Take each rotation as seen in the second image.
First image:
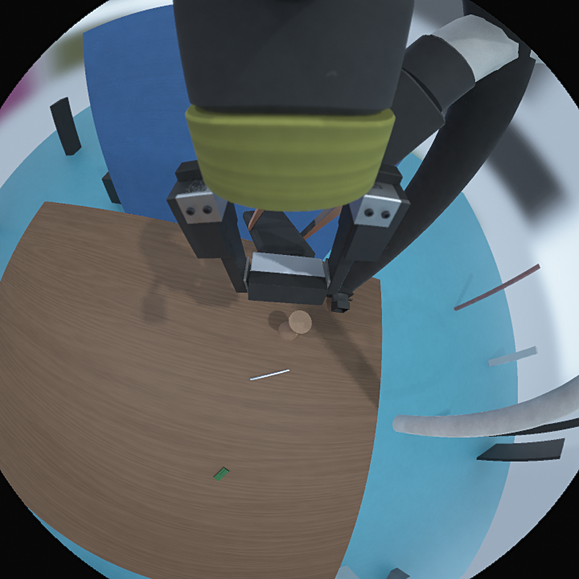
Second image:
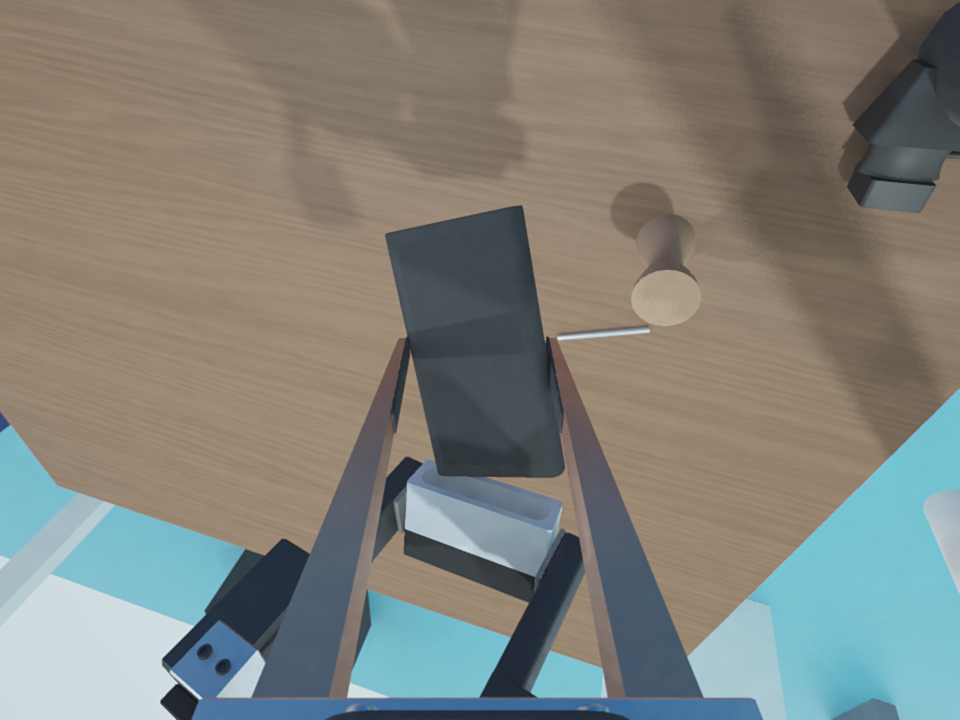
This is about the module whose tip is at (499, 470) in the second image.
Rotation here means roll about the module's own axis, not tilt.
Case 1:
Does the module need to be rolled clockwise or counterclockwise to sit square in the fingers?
Counterclockwise
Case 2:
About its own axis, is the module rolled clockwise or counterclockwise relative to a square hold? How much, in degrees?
Clockwise, 23°
